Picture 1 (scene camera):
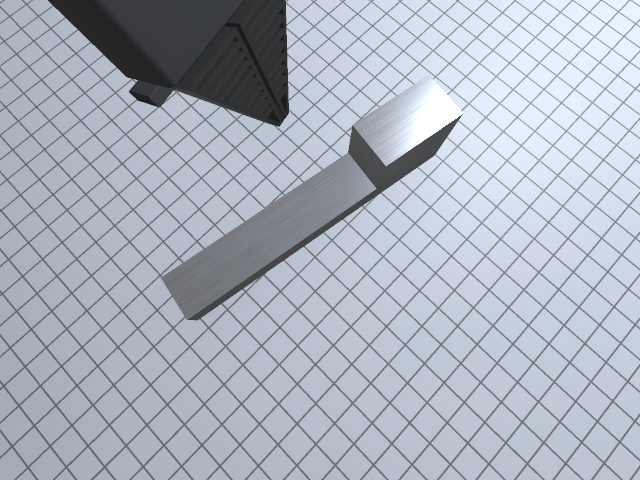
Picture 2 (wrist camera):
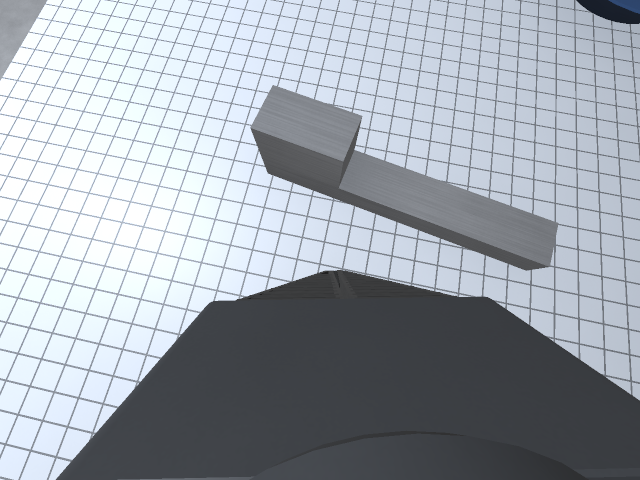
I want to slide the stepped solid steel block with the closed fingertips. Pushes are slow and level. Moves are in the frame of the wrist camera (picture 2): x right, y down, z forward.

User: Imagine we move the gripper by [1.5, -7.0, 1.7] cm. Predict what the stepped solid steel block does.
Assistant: It slides, and turns clockwise by about 15° (seen from above).
